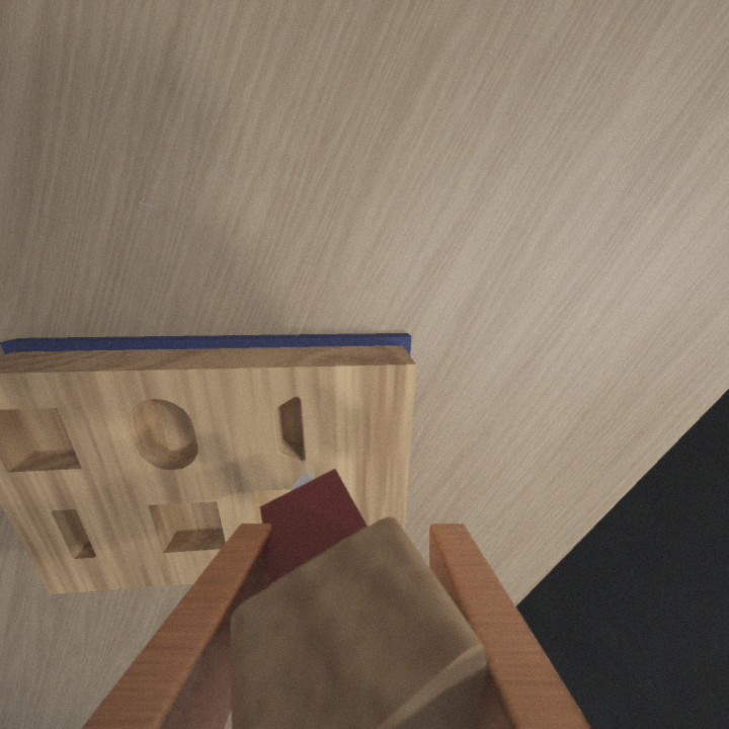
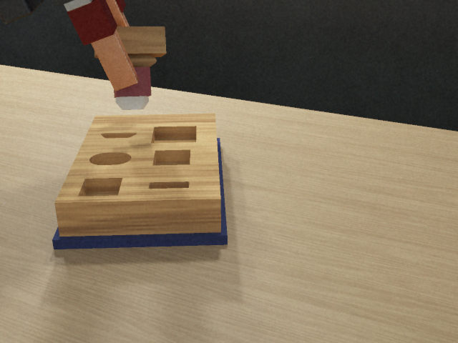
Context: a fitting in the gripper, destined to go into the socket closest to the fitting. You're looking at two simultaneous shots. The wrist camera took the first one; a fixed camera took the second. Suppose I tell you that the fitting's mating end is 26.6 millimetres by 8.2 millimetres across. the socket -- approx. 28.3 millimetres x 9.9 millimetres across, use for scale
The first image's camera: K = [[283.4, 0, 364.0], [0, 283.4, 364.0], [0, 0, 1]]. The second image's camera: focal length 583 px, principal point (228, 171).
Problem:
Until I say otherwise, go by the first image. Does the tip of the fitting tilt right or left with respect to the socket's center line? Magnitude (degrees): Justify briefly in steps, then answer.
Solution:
Tip at (304, 495)
50 mm back along its center line: (370, 683)
If it were straight, that would be at (268, 724)
The difference has a component of 93.7 px right
At about 5.64 px/mm, that's 93.7 / 5.64 = 16.6 mm
Its tail end leans asin(16.6 / 50) = 19° that way, so its tip points left
=> 19 deg left

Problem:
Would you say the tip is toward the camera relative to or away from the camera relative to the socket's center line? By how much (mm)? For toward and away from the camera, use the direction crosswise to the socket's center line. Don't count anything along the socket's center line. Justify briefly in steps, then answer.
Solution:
The first image: tip at (304, 495), socket at (289, 431)
The second image: tip at (133, 109), socket at (118, 135)
Let g be the gap along the axis, d the offset away from the first image's camera, and s the offset to the right in the first image
s ≈ 10.3 mm
In the first image it looks 18.6 mm out along the axis: 0.56 g + 0.83 d - 0.07 s = 18.6
In the second image it looks 19.6 mm out along the axis: 0.93 g - 0.15 d + 0.34 s = 19.6
Solving: g = 19.0 mm, d = 10.5 mm
=> 10.5 mm away

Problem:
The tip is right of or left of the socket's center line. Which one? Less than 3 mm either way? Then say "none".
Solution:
Right

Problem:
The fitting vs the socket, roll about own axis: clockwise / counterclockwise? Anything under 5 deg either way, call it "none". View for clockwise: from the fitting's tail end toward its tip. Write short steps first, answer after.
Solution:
Across its tip, its midline runs from (297, 499) to (312, 491)
Matched to the socket, that would run from (296, 497) to (312, 492)
So it's rolled about 14° counterclockwise
=> Counterclockwise

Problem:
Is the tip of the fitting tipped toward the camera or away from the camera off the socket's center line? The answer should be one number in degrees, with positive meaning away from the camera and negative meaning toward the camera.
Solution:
7

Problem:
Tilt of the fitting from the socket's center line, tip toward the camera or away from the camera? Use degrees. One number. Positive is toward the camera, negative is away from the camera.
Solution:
-7
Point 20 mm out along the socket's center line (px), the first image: (278, 467)
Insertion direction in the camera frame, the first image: [-0.08, -0.34, 0.94]
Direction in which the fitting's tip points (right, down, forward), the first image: [-0.42, -0.29, 0.86]
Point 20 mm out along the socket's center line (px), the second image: (116, 111)
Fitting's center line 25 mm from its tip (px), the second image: (131, 78)
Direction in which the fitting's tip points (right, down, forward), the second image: [0.04, 0.99, 0.09]
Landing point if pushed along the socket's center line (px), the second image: (135, 131)
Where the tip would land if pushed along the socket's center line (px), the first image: (310, 458)

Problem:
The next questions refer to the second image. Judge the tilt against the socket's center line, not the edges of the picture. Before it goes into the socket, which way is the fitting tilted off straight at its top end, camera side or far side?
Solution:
Far side

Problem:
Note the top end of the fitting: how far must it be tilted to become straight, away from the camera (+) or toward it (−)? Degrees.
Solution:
-20°
